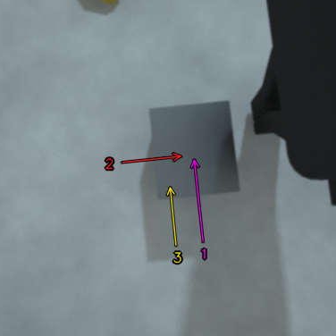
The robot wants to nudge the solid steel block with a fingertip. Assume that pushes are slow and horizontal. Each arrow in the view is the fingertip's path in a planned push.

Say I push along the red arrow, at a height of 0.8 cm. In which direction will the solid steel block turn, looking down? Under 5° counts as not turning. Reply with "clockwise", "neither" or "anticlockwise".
neither
